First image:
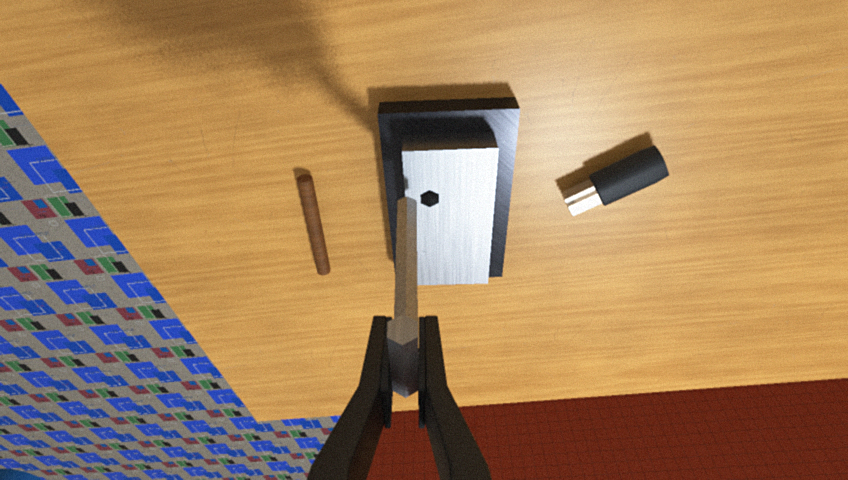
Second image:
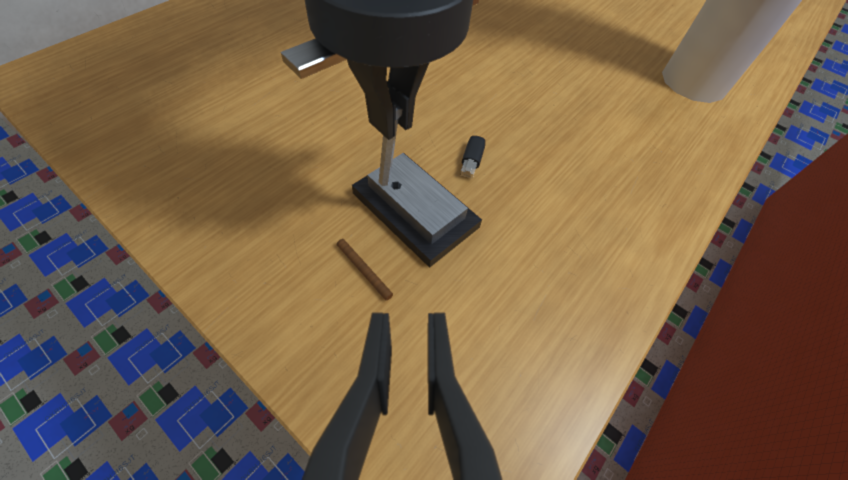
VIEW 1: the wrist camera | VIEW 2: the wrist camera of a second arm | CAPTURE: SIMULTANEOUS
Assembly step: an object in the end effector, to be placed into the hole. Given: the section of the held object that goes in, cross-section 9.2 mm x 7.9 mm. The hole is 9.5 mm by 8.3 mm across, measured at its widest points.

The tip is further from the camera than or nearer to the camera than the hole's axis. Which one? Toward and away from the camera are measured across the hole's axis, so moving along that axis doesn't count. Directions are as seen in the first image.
Nearer

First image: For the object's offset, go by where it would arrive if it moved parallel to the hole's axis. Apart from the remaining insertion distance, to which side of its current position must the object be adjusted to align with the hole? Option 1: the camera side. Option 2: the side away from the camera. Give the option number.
2

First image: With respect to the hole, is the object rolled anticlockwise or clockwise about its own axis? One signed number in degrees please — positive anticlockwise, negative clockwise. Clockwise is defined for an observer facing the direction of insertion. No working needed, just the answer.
-2

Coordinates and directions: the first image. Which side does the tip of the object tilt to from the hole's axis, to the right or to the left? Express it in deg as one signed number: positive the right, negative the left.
-1

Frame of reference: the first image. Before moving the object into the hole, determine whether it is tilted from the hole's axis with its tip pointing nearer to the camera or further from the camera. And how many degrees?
7 degrees nearer

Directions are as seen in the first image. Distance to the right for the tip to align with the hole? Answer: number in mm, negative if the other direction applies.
9.6

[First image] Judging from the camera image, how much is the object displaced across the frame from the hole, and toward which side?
9.6 mm toward the left
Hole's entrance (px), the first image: x=429, y=198
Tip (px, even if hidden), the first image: x=407, y=203
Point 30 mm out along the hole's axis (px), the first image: x=430, y=243
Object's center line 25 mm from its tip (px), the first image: x=406, y=247
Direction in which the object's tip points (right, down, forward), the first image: [-0.02, -0.73, 0.68]
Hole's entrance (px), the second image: x=396, y=185
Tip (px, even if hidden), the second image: x=384, y=182
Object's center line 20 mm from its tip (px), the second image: x=385, y=166
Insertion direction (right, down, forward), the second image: [-0.06, 0.53, 0.84]
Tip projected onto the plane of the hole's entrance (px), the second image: x=384, y=188
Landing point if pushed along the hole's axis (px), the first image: x=407, y=192
